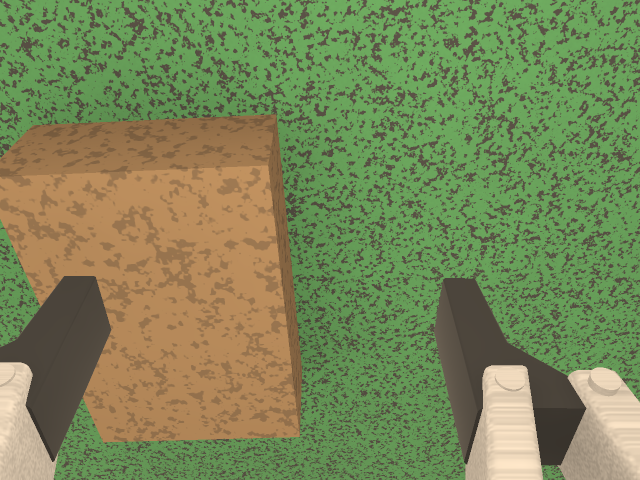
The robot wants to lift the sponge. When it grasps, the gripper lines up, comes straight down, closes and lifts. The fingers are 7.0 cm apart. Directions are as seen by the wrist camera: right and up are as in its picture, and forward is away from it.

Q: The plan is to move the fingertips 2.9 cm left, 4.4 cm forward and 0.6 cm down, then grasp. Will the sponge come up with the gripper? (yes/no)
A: yes

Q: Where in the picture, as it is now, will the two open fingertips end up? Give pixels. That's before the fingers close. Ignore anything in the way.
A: [60, 307] and [303, 308]

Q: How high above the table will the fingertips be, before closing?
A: 1.4 cm

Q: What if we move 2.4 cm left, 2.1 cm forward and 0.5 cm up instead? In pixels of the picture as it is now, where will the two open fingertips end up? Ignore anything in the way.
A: [38, 272] and [322, 274]

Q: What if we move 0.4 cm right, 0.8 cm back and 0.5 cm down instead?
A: [108, 336] and [466, 338]

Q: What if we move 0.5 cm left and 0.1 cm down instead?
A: [81, 310] and [415, 312]

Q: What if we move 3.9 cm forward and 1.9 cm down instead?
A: [157, 356] and [408, 358]

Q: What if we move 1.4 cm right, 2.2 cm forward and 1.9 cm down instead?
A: [194, 373] and [477, 374]
